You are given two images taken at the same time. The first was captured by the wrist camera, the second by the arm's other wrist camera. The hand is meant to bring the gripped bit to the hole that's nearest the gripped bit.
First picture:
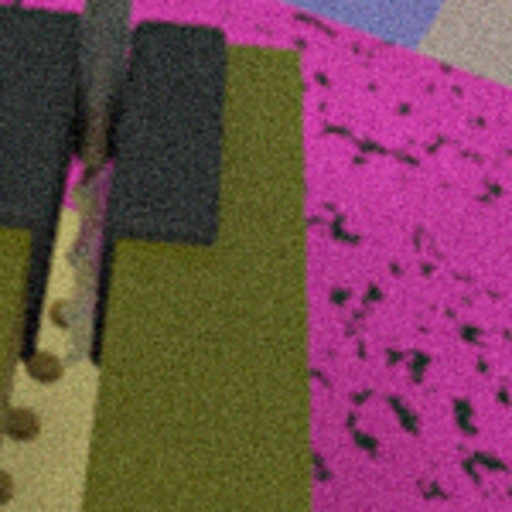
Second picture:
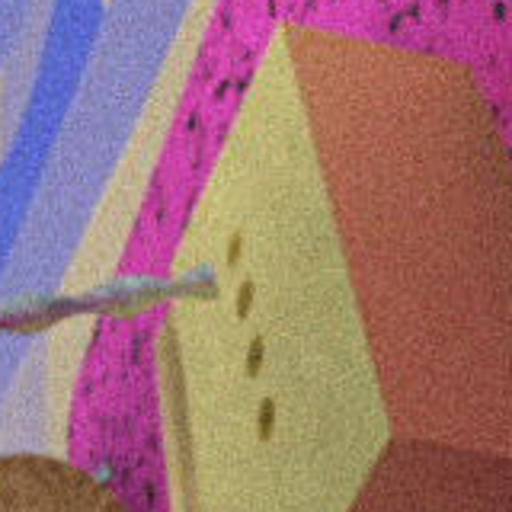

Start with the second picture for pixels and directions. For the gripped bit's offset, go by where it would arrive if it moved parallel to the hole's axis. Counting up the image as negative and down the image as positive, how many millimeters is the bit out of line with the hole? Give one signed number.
-1.0 mm
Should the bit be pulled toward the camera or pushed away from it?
pushed
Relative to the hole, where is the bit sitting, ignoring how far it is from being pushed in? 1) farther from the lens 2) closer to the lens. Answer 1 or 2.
2
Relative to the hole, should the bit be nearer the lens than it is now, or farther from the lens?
Farther
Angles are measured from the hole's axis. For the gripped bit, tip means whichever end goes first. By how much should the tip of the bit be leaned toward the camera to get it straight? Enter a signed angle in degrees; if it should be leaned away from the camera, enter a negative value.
6°
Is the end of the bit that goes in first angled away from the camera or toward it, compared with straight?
away
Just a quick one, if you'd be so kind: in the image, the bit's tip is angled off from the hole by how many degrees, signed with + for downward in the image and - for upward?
-19°
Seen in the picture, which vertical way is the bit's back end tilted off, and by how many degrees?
Down, 19°
